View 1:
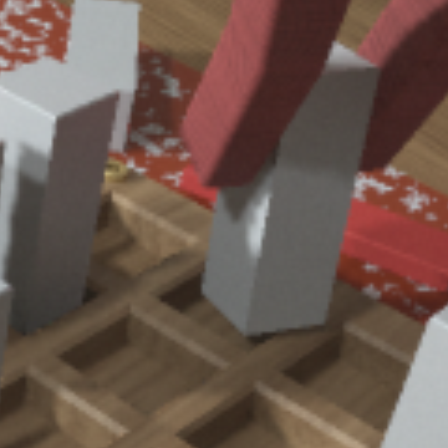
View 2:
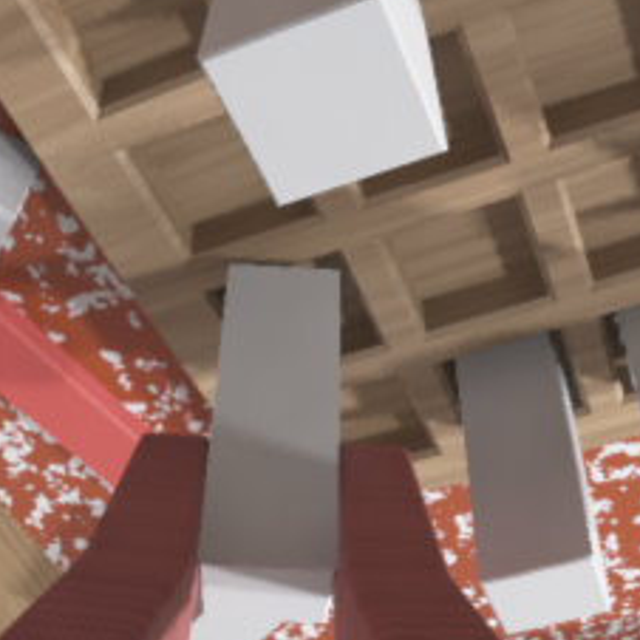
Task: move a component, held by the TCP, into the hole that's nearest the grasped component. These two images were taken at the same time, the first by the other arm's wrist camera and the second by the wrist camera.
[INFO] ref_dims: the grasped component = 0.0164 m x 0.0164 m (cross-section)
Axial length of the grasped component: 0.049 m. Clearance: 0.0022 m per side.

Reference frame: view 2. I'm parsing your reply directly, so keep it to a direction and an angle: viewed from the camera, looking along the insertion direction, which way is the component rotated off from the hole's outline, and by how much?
clockwise 26°
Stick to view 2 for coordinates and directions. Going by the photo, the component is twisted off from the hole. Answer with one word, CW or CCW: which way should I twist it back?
CCW
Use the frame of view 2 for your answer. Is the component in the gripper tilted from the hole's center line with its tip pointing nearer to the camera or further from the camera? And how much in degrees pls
Nearer, 6°
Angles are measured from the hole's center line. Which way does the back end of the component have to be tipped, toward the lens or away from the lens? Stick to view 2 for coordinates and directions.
Toward the lens
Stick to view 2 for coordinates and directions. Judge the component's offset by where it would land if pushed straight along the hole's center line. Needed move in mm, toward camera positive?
-5.0 mm
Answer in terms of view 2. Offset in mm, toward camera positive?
5.0 mm
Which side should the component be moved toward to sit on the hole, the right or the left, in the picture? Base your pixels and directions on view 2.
right
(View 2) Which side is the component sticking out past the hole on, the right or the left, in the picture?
left
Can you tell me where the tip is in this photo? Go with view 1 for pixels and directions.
(261, 308)
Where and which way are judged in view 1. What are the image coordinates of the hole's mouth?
(233, 299)
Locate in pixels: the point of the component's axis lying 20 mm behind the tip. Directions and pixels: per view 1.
(279, 212)
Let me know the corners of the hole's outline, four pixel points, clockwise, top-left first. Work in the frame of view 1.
(156, 293), (222, 255), (311, 305), (246, 347)
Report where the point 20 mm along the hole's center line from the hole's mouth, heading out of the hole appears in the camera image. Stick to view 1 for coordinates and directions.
(257, 209)
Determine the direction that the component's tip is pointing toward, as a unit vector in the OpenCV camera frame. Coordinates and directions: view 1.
[-0.02, 0.85, 0.53]
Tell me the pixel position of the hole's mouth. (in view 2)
(299, 322)
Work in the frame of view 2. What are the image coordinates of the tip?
(282, 302)
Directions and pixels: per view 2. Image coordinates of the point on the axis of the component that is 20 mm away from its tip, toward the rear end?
(276, 407)
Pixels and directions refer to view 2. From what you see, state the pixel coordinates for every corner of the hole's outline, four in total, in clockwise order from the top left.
(211, 295), (335, 256), (383, 349), (267, 381)
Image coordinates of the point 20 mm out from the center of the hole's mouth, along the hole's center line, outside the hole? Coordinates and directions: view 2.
(294, 416)
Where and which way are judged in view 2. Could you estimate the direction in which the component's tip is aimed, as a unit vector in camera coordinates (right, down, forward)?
[0.05, -0.72, 0.69]
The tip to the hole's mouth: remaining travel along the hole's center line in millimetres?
1.1 mm
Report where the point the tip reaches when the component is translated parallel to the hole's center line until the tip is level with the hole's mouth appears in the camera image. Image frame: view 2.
(282, 298)
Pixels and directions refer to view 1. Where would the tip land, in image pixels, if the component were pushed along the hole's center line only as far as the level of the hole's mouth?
(260, 313)
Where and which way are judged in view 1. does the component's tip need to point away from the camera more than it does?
yes
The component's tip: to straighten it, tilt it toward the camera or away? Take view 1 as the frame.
Away, by 5°.
